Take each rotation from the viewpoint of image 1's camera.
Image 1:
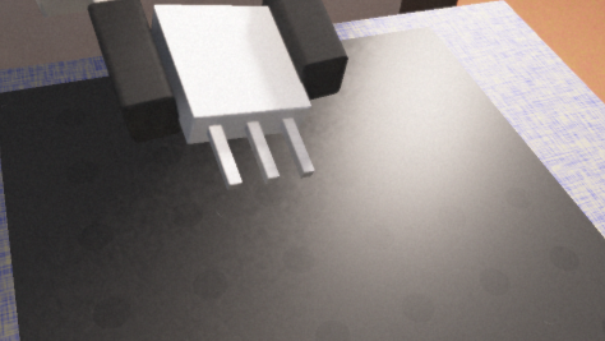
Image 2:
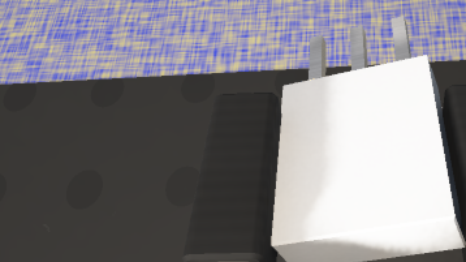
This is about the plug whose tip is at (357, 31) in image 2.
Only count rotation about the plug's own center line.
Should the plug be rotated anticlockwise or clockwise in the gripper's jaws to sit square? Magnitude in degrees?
Anticlockwise, 15°
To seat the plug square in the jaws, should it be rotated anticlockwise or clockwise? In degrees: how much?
Anticlockwise, 15°
